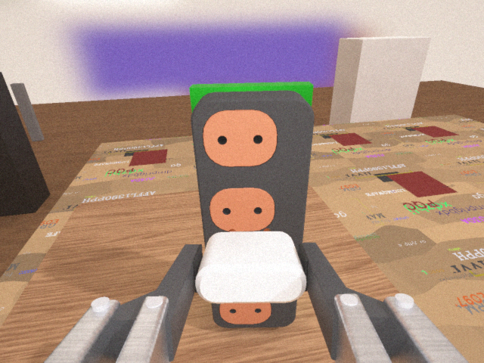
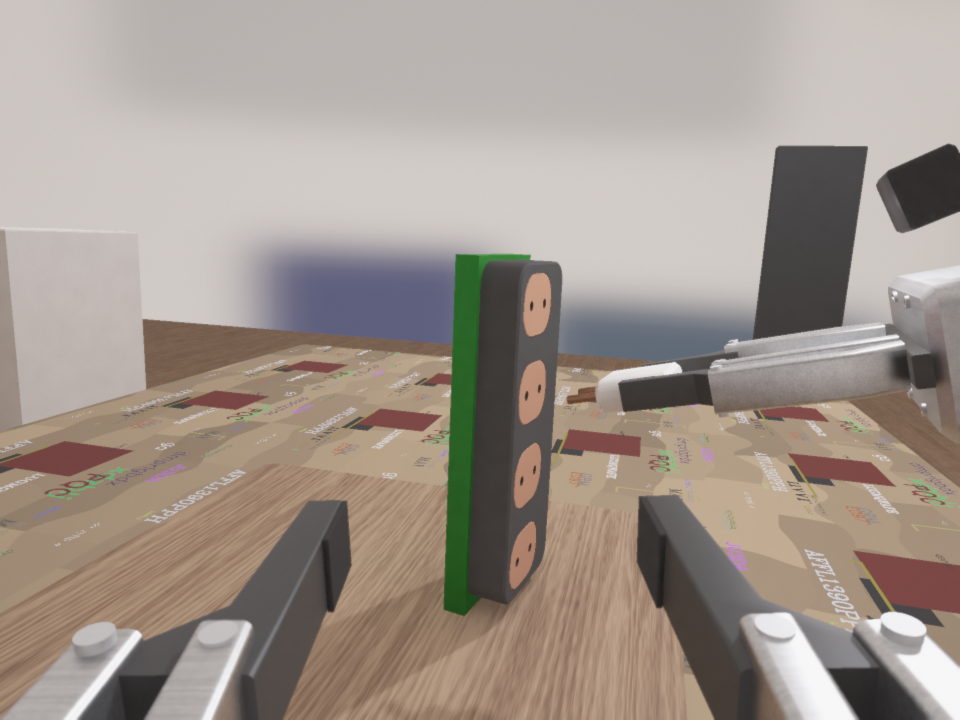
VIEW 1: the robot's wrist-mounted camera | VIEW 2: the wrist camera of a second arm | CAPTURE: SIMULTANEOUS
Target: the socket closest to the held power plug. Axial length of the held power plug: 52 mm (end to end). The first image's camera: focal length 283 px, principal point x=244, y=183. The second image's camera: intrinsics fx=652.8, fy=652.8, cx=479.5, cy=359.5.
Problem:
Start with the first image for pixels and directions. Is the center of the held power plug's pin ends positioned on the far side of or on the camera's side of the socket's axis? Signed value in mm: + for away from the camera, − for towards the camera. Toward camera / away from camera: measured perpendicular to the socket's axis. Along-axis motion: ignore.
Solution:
+0.1
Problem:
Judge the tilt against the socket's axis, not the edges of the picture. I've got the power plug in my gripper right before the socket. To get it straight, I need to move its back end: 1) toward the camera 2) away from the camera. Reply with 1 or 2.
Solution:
2
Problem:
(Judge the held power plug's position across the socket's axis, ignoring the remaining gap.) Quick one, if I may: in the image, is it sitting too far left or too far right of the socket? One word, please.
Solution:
right
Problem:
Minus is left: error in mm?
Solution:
4.1 mm
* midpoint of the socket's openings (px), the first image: x=242, y=211
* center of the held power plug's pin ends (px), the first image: x=249, y=231
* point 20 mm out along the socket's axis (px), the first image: x=242, y=231
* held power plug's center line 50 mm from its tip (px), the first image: x=250, y=284
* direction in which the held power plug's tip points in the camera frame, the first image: [0.01, -0.22, 0.98]
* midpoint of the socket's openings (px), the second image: x=533, y=392
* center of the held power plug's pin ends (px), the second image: x=573, y=396
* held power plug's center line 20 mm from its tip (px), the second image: x=611, y=391
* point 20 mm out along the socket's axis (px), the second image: x=570, y=397
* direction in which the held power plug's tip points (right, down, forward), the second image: [-0.88, 0.15, 0.45]
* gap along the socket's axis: 20.4 mm
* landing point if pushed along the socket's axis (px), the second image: x=535, y=390
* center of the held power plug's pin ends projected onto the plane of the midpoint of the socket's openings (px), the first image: x=249, y=211
